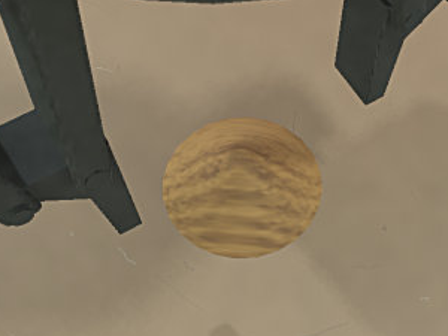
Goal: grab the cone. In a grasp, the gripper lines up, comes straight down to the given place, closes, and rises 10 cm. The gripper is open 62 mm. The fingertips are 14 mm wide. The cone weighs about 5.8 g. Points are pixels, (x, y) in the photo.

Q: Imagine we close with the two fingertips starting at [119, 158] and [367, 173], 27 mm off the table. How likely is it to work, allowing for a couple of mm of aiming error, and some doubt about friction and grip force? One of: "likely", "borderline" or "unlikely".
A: unlikely
